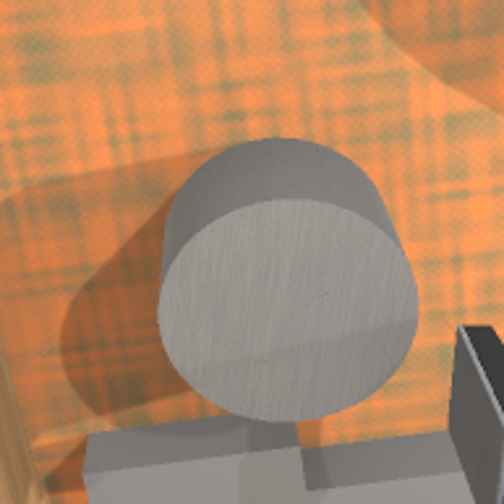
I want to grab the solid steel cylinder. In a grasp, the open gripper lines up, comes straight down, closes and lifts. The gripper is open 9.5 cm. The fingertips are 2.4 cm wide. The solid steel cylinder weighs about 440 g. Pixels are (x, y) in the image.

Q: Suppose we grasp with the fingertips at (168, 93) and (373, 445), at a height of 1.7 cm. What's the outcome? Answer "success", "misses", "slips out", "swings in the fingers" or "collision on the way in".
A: success
